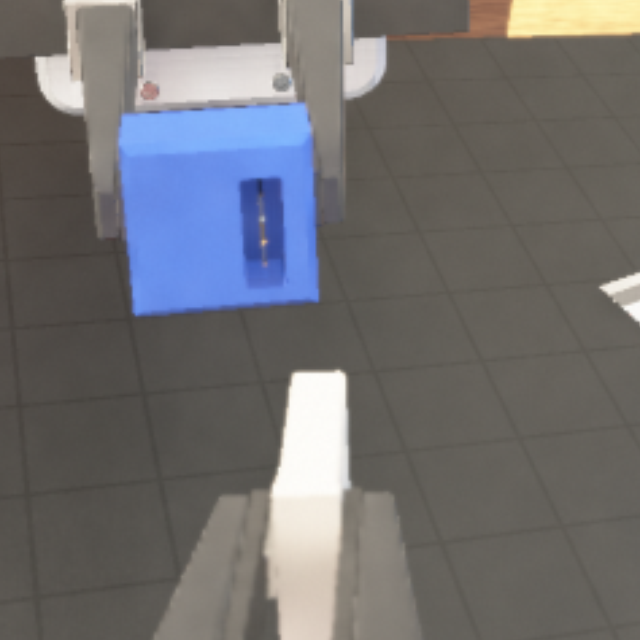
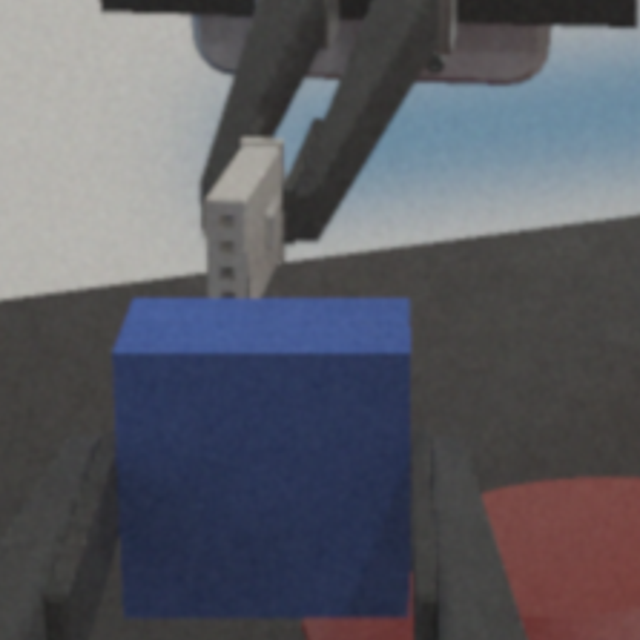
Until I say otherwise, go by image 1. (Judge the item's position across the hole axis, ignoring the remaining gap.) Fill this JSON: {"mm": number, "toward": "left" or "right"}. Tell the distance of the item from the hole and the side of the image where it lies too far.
{"mm": 4.4, "toward": "right"}
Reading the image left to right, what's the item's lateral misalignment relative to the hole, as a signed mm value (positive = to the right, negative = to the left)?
+4.4 mm
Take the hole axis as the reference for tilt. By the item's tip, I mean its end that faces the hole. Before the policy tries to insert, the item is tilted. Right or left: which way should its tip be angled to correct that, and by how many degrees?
Left, 7 degrees
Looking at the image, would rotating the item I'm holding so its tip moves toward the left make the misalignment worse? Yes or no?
No
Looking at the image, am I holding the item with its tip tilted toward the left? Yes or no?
No
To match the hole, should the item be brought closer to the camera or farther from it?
Closer
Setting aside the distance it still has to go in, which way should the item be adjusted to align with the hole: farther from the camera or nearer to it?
Nearer
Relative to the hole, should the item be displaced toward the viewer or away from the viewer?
Toward the viewer
